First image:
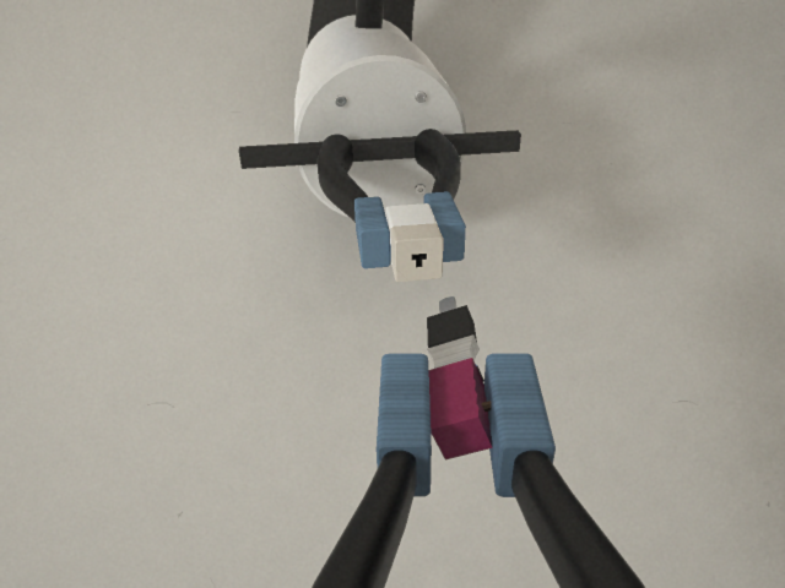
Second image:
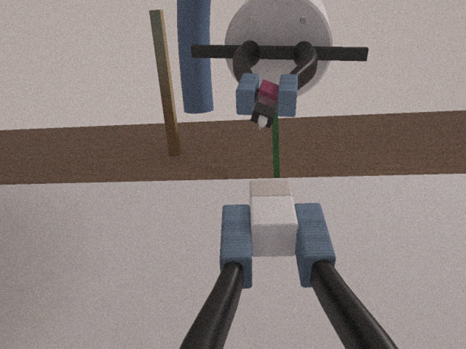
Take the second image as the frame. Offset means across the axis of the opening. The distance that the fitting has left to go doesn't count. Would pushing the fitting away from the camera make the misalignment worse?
No
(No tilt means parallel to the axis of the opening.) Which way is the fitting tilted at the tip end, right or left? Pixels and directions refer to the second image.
Left
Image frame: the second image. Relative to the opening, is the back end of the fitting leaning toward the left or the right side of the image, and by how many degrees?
Toward the right side, 8.5 degrees
